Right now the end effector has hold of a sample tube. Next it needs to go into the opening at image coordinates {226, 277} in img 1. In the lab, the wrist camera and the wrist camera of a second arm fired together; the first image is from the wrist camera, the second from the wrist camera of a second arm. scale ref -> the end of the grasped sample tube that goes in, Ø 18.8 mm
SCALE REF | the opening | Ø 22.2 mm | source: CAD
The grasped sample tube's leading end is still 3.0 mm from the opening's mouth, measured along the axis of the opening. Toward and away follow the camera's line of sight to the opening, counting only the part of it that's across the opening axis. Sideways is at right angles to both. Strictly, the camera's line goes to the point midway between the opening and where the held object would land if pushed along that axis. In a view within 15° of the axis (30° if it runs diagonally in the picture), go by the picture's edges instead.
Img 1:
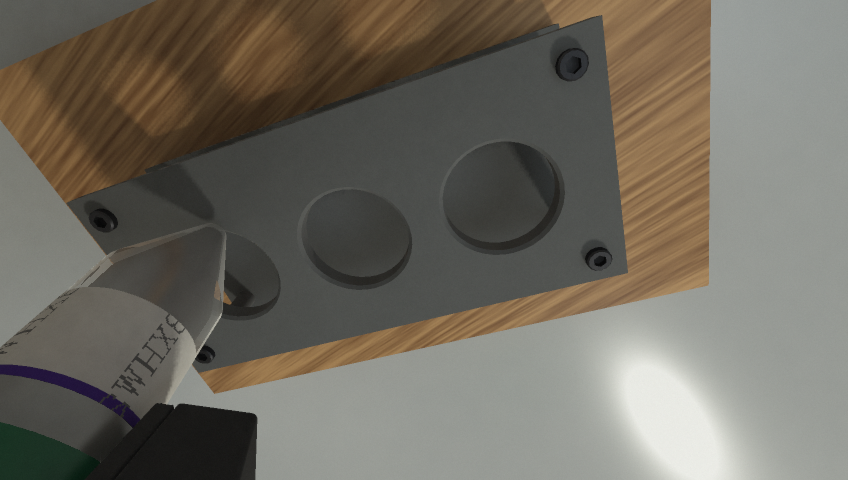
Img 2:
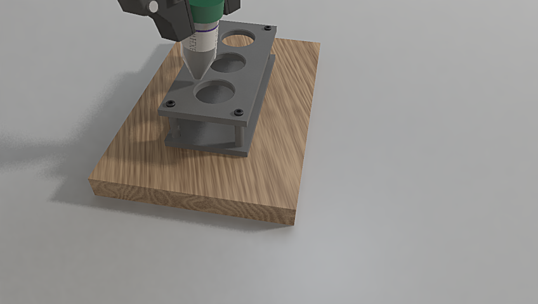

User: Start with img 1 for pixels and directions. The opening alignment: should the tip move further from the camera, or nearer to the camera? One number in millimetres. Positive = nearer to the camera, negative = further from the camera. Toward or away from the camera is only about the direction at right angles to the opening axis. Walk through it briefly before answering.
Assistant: Img 1: tip at (214, 232), opening at (226, 277)
Img 2: tip at (197, 78), opening at (214, 90)
Let g be the gap along the axis, d the offset away from img 1's camera, and s the offset downward in img 1
s ≈ -8.0 mm
In img 1 it looks -5.3 mm out along the axis: 0.68 g + 0.73 d + 0.05 s = -5.3
In img 2 it looks 7.6 mm out along the axis: 0.81 g - 0.59 d + 0.06 s = 7.6
Solving: g = 3.0 mm, d = -9.5 mm
Answer: -9.5
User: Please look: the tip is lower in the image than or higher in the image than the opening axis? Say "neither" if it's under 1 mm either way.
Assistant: Higher
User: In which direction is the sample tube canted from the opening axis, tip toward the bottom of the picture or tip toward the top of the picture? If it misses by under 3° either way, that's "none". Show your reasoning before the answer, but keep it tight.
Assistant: Tip at (214, 232)
30 mm back along its center line: (103, 363)
If it were straight, that would be at (88, 338)
The difference has a component of 28.7 px toward the bottom of the picture
At about 8.54 px/mm, that's 28.7 / 8.54 = 3.4 mm
Its tail end leans asin(3.4 / 30) = 7° that way, so its tip points toward the top of the picture
Answer: Up
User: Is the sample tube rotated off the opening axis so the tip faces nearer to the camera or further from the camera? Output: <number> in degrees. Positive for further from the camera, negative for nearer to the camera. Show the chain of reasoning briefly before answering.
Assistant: Tip at (214, 232)
30 mm back along its center line: (103, 363)
If it were straight, that would be at (88, 338)
The difference has a component of 16.9 px further from the camera
At about 5.23 px/mm, that's 16.9 / 5.23 = 3.2 mm
Its tail end leans asin(3.2 / 30) = 6° that way, so its tip points nearer to the camera
Answer: -6
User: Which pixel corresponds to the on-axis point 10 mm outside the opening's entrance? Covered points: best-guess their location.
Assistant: (201, 305)
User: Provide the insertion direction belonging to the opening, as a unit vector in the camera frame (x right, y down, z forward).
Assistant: [0.04, -0.45, 0.89]
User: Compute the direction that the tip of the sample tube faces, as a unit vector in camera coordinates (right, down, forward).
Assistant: [0.05, -0.58, 0.81]
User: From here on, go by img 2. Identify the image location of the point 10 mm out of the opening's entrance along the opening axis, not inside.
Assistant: (213, 75)
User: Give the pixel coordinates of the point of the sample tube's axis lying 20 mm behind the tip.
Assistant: (198, 49)
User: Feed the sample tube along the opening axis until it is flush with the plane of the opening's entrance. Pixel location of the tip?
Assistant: (197, 82)
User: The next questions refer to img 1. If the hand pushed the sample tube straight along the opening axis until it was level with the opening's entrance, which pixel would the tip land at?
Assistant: (221, 226)
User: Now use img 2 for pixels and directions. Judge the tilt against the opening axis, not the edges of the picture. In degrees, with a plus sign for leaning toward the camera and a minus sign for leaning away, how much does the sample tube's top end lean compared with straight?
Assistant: +6°
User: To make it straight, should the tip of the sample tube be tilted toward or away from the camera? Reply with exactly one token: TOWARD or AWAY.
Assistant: TOWARD
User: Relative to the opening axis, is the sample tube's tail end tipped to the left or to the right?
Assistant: Right
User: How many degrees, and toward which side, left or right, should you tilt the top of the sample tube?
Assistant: 7 degrees, left
